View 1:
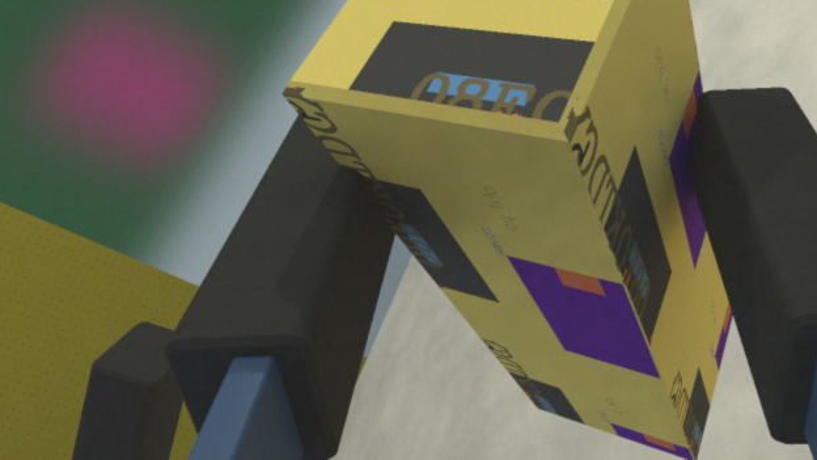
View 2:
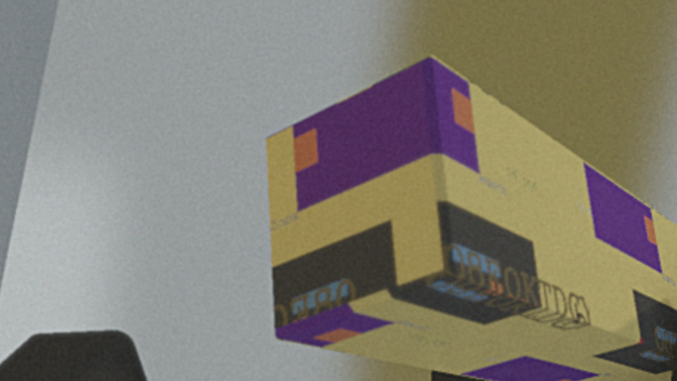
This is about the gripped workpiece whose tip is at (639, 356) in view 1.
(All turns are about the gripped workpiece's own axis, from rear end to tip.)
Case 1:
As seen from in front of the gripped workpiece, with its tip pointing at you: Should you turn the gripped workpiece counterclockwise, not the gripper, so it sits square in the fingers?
No
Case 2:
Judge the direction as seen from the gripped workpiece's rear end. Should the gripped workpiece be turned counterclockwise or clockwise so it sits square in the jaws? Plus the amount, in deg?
Counterclockwise, 23°
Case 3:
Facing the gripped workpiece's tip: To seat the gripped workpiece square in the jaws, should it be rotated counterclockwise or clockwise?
Clockwise
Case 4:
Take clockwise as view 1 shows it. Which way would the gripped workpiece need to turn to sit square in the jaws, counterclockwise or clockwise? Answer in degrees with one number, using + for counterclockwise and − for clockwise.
23
